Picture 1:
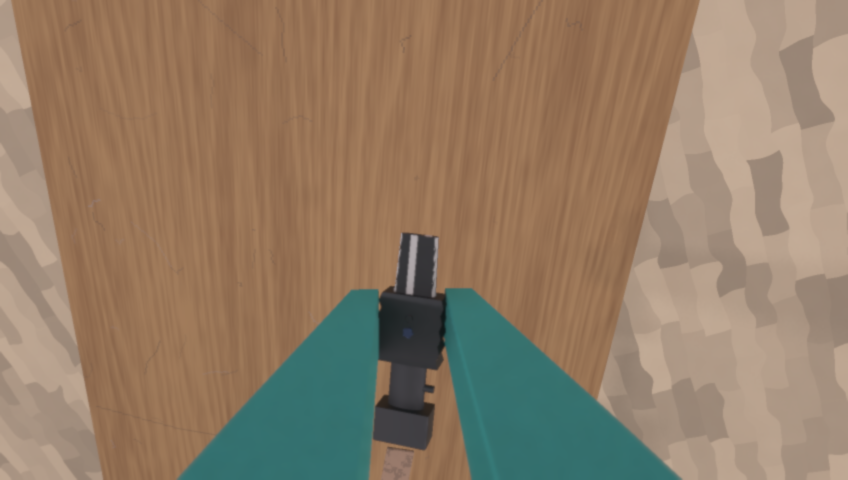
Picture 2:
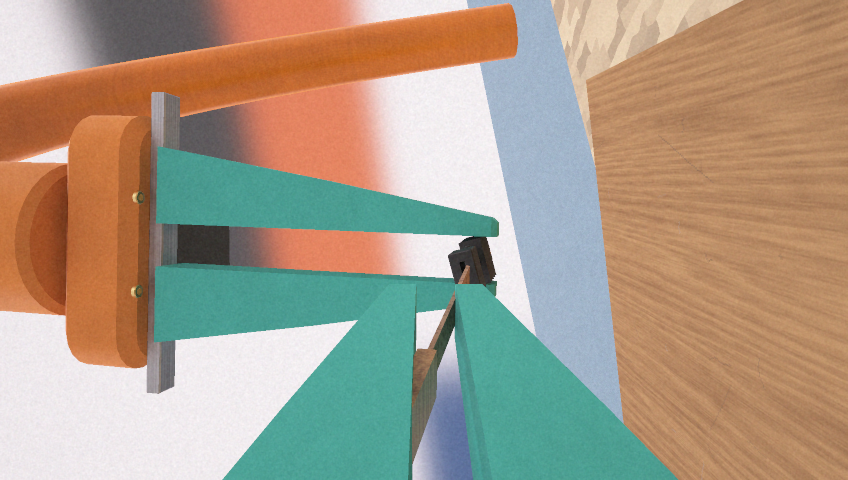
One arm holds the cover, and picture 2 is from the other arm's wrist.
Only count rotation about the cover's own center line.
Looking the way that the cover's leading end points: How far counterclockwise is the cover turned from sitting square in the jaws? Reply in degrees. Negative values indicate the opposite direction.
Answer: -16

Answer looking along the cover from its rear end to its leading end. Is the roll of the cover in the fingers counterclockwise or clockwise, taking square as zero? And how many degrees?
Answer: Clockwise, 16 deg
